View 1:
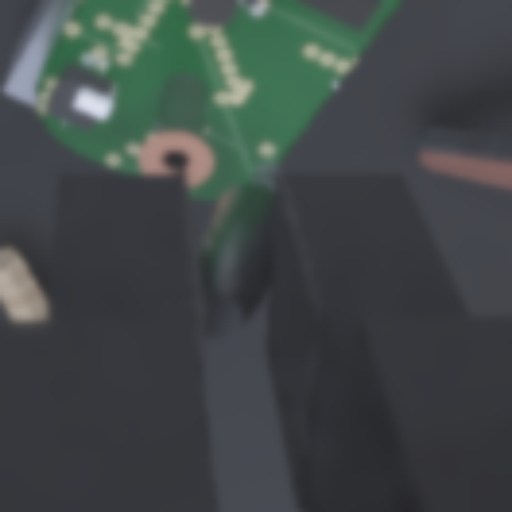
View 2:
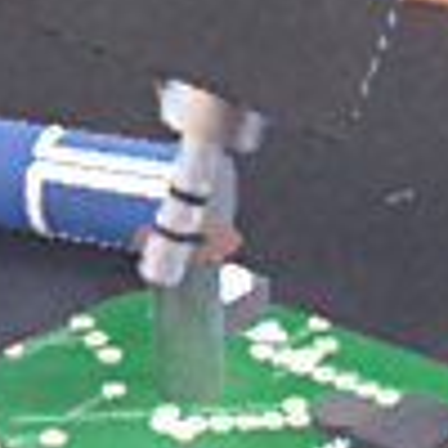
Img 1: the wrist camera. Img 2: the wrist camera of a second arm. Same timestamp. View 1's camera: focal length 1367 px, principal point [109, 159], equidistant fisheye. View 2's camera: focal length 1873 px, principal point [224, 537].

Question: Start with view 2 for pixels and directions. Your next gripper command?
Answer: Swing the held audio plug's back end 19° to the left and 3° toward the viewer, pivoting on its tip. Move the held audio plug 0.0026 m to the right and 0.0121 m away from the viewer. Then guide it straight in.
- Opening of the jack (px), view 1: [175, 160]
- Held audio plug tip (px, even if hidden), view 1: [268, 172]
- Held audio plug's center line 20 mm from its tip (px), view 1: [244, 237]
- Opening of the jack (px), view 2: [186, 239]
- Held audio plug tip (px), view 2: [157, 279]
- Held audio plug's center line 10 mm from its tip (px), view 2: [194, 171]
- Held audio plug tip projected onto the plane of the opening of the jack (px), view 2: [158, 299]
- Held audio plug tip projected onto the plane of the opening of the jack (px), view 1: [269, 163]
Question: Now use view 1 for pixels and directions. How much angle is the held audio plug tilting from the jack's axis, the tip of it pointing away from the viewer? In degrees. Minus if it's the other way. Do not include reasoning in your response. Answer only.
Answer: 17
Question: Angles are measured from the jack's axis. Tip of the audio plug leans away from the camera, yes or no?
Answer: Yes
